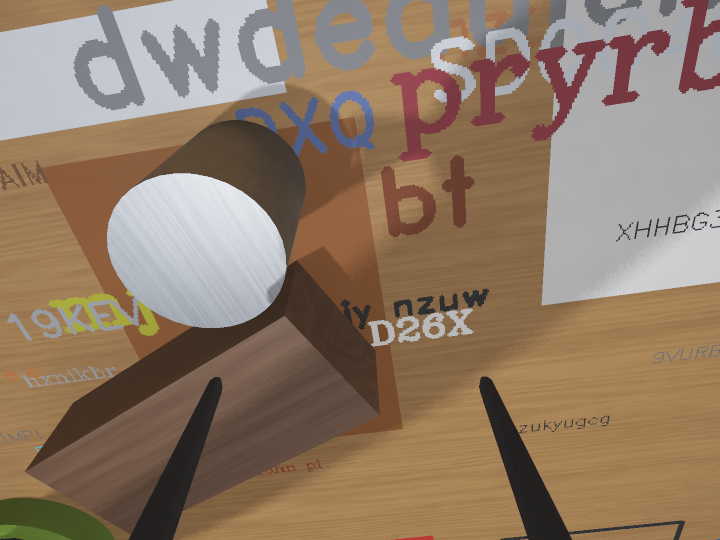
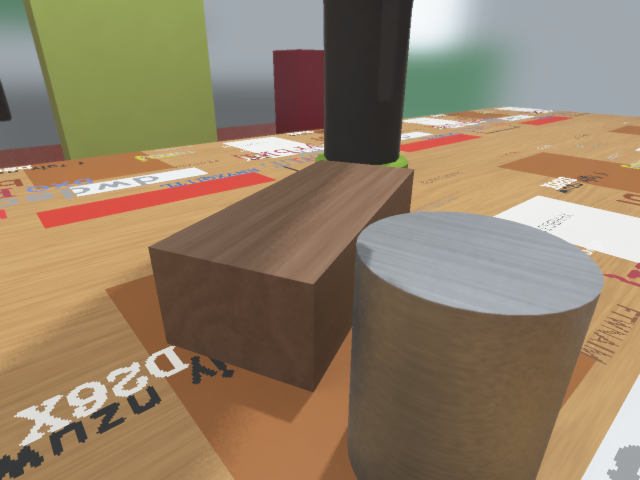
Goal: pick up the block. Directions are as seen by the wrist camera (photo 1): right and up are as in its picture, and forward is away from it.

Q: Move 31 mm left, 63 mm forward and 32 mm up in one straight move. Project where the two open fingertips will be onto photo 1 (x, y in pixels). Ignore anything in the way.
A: (190, 260) and (356, 260)

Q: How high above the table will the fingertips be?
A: 22 mm

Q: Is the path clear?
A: No.

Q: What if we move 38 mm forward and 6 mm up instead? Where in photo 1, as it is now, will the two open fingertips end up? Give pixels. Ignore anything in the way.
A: (257, 334) and (449, 334)

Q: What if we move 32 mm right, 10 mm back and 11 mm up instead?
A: (349, 344) and (631, 343)

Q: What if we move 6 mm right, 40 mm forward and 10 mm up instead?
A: (277, 324) and (467, 324)

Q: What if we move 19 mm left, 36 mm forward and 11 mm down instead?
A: (196, 390) and (392, 389)
